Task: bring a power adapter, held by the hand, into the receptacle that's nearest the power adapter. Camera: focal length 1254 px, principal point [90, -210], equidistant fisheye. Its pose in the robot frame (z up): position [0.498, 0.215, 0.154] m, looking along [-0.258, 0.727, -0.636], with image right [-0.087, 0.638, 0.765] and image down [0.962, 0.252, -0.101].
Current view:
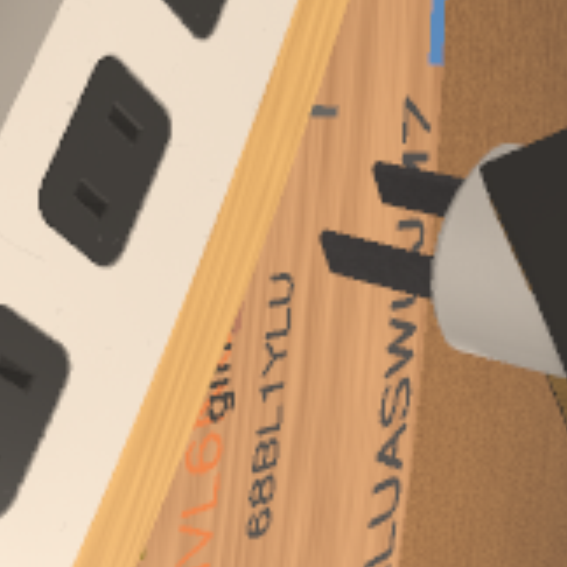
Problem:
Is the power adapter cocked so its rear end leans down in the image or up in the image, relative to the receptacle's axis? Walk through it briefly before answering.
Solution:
Leading end at [352, 215]
20 mm back along its center line: [494, 248]
If it were straight, that would be at [501, 226]
The difference has a component of 22.1 px down in the image
At about 8.52 px/mm, that's 22.1 / 8.52 = 2.6 mm
Its rear end leans asin(2.6 / 20) = 7° that way, so its leading end points up in the image
Final answer: down
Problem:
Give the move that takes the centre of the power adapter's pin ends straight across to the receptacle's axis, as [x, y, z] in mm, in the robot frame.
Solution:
[-3.8, 1.8, 0.0]
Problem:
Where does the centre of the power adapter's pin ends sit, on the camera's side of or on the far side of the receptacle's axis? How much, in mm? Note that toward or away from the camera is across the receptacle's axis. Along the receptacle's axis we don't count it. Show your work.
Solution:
Leading end at [352, 215], receptacle at [109, 162]
Gap along the axis ≈ 40.6 mm
Pushed straight in, it lands at [99, 188]
Its miss has a component of 6.9 px towards the camera
Scale that way ≈ 4.4 px/mm
Offset = 6.9 / 4.4 = 1.6 mm
Final answer: camera's side, 1.6 mm
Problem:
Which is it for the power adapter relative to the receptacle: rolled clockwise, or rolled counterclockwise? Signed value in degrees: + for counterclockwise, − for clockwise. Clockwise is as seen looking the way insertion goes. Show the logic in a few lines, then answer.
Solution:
Across its leading end, its midline runs from [322, 254] to [380, 177]
Matched to the receptacle, that would run from [328, 265] to [374, 166]
So it's rolled about 19° clockwise
Final answer: -19
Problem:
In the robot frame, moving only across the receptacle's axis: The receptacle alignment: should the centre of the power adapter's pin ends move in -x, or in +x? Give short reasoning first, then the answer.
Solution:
Move down in the image ≈ -3.9 mm, along [1.00, -0.06, 0.00]
Move away from the camera ≈ 1.6 mm, along [0.06, 1.00, 0.00]
x: -3.9 × 1.0 + 1.6 × 0.06 = -3.8 mm
Final answer: -x
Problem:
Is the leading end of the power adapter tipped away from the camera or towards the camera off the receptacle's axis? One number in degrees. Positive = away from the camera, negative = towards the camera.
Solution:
3
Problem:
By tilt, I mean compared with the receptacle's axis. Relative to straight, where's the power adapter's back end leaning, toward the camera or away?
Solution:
It's leaning toward the camera.
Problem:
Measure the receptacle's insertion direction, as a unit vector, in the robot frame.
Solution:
[0.00, 0.00, -1.00]
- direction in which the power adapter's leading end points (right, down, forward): [-0.71, -0.01, 0.71]
